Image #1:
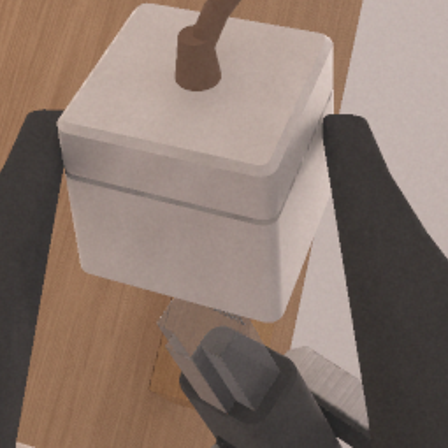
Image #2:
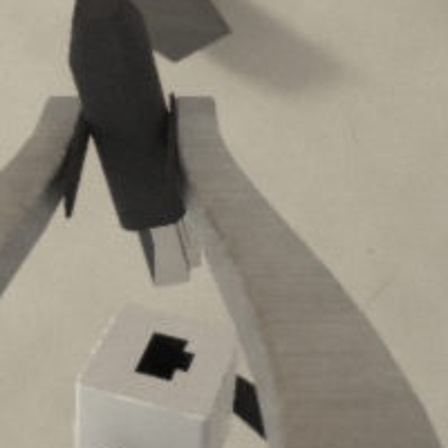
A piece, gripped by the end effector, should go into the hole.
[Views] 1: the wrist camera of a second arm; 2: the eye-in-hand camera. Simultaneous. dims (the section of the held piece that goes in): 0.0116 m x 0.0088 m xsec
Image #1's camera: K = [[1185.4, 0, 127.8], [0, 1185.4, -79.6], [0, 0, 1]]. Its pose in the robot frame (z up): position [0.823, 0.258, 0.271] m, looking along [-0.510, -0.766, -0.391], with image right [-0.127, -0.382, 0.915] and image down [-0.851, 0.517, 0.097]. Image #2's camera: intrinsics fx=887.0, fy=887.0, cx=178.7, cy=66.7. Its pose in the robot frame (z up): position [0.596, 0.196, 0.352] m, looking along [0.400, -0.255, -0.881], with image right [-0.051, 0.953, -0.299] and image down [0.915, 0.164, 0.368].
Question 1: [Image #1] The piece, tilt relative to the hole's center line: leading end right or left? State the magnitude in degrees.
Left, 16°

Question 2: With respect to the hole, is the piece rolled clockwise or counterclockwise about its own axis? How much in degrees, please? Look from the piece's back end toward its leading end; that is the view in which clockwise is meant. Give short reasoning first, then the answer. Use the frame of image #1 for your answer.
Across its leading end, its midline runs from [182, 346] to [218, 292]
Matched to the hole, that would run from [190, 349] to [210, 290]
So it's rolled about 17° counterclockwise
Final answer: Counterclockwise, 17°

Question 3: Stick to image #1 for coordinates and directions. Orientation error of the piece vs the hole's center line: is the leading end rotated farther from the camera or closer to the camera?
Closer

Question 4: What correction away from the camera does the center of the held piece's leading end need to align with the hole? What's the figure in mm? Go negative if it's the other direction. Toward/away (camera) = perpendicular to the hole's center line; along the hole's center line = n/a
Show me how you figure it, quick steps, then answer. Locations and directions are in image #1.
Image #1: leading end at [201, 319], hole at [210, 223]
Image #2: leading end at [172, 263], hole at [162, 355]
Let g be the gap along the axis, d the offset away from image #1's camera, and s the offset to the right in image #1
s ≈ -2.4 mm
In image #1 it looks 12.4 mm out along the axis: 0.69 g - 0.72 d - 0.01 s = 12.4
In image #2 it looks 16.2 mm out along the axis: 0.77 g + 0.4 d - 0.5 s = 16.2
Solving: g = 19.0 mm, d = 1.0 mm
Final answer: -1.0
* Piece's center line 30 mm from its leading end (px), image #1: [267, 423]
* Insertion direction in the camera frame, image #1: [-0.10, -0.85, -0.52]
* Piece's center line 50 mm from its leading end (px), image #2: [103, 26]
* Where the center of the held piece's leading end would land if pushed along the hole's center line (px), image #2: [166, 347]
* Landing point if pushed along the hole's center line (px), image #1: [191, 219]

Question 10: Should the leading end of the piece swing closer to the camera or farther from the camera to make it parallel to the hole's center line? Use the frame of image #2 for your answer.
Closer

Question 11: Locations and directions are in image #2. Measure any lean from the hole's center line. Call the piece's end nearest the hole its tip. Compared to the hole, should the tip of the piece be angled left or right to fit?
Left.
